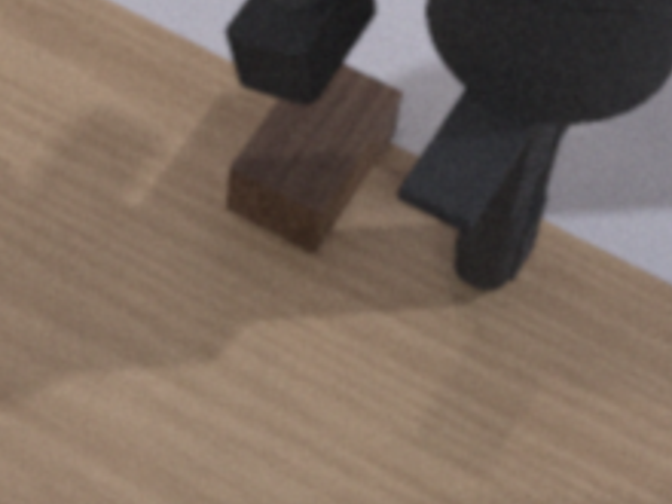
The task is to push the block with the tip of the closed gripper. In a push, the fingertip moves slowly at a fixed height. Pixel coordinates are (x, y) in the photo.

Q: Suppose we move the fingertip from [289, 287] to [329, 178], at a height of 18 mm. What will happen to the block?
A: It slides, and turns counterclockwise by about 20° (seen from above).
